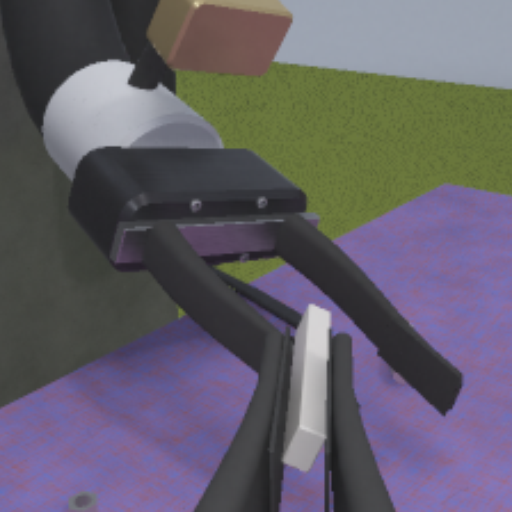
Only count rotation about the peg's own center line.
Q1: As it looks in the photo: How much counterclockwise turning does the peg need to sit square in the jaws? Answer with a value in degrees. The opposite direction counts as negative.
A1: 24

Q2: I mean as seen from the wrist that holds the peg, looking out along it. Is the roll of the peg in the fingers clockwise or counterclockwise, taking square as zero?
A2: Clockwise

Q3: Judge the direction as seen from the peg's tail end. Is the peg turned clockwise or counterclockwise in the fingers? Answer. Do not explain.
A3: Clockwise
